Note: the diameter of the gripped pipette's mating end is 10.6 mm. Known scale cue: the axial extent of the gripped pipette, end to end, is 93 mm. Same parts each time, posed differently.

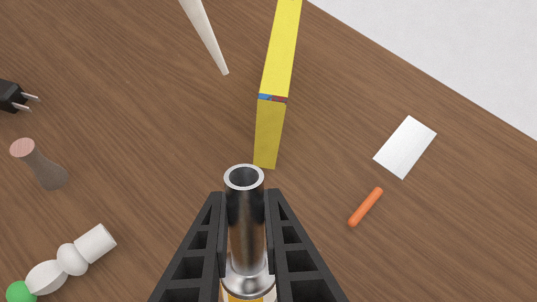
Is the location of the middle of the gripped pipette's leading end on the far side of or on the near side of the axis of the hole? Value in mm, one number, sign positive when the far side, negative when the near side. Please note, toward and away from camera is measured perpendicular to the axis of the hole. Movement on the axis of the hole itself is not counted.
9.8

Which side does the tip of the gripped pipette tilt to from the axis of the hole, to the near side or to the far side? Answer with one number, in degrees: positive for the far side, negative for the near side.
-12

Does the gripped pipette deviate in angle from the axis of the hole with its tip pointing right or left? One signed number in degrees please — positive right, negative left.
22

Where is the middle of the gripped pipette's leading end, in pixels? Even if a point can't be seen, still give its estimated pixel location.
[226, 74]

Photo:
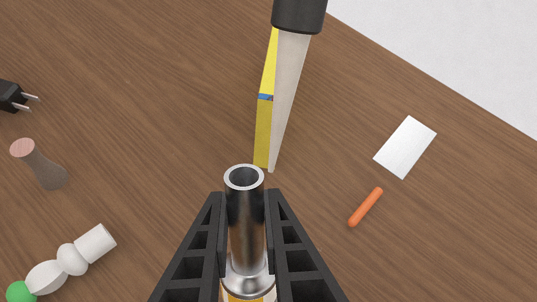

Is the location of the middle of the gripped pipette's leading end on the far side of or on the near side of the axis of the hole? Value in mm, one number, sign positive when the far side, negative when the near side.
2.1

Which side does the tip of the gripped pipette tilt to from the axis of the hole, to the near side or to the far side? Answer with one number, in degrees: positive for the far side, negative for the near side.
-10

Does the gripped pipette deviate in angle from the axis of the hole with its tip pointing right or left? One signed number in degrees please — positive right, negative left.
-9

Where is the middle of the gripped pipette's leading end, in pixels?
[270, 171]

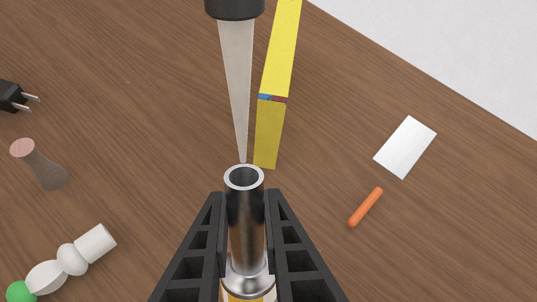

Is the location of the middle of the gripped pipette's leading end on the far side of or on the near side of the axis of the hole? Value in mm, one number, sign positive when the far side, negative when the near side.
0.0

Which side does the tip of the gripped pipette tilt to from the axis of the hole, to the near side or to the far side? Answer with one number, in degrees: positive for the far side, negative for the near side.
0

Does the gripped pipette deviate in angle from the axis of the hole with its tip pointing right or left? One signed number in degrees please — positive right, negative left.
0

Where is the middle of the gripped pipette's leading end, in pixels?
[243, 161]

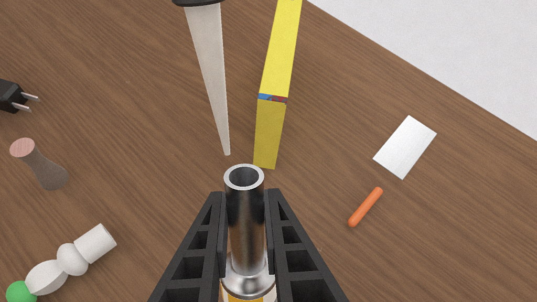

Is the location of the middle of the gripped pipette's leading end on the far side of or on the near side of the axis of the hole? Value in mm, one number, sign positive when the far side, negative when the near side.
2.9

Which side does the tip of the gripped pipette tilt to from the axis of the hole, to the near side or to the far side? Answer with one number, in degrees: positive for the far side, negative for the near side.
-5

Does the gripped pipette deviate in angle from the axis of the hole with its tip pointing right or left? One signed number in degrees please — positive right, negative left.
4

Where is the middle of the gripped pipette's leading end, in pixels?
[227, 153]

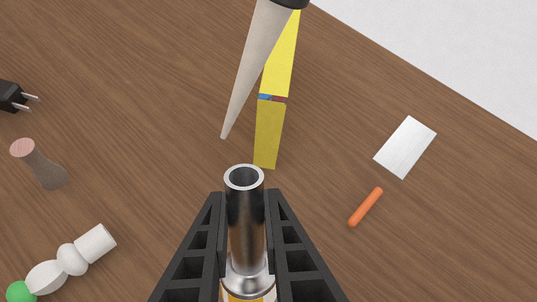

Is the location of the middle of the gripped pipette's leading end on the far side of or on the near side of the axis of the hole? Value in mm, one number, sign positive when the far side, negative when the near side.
5.2

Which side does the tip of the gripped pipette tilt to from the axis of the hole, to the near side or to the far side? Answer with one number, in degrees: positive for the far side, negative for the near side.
6

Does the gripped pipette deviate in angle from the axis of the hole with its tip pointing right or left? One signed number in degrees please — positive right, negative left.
-21

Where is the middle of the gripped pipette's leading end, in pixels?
[223, 137]

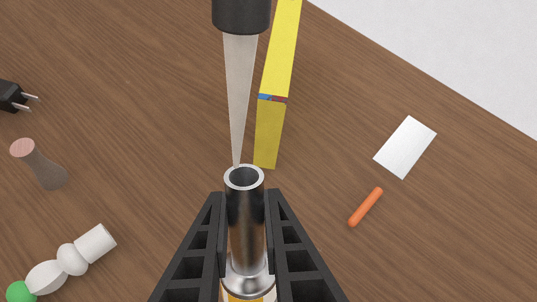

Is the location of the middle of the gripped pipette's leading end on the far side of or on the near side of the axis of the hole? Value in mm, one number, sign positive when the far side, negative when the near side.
2.0

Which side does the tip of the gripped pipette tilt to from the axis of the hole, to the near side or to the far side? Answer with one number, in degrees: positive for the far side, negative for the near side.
1

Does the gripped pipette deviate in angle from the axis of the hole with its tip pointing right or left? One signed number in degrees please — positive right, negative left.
-5

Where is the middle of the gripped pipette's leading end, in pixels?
[236, 166]
